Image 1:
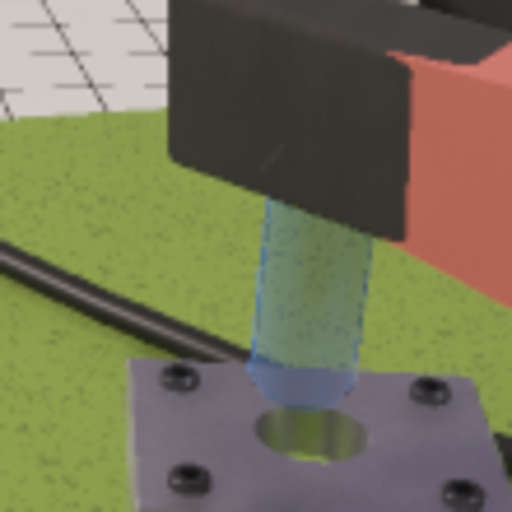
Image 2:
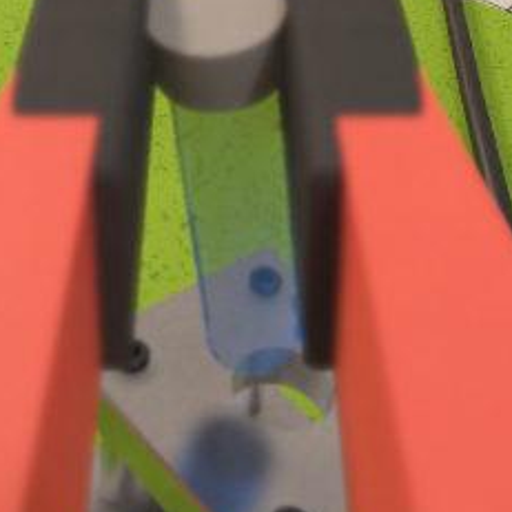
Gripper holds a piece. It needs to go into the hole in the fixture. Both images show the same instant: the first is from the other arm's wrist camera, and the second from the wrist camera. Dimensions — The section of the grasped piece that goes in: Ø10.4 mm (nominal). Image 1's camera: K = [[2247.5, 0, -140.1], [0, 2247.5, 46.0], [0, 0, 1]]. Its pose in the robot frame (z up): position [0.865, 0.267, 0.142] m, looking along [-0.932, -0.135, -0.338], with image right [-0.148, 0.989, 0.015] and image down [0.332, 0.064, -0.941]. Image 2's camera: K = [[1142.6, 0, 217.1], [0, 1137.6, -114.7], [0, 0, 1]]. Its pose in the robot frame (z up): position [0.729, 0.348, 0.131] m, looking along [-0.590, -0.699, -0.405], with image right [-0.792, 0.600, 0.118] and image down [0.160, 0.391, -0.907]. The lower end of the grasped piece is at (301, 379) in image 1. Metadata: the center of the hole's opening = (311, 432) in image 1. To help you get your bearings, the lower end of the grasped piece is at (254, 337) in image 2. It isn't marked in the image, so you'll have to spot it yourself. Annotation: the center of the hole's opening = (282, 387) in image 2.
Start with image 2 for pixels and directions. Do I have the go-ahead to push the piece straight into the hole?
No. Tilt the piece's back end 10.0 degrees right and 11.3 degrees farther from the camera, pivoting on its bottom. Shift the piece 4 mm right and 2 mm farther from the camera. Then slide it straight in.
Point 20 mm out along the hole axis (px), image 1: (328, 256)
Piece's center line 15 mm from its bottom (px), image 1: (314, 264)
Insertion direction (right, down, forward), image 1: [-0.01, 0.94, 0.34]
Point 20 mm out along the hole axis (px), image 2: (309, 251)
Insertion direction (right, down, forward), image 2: [-0.12, 0.91, 0.41]
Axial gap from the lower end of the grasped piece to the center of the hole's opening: 8 mm
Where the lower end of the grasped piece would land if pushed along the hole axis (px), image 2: (244, 391)
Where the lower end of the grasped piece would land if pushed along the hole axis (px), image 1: (294, 451)
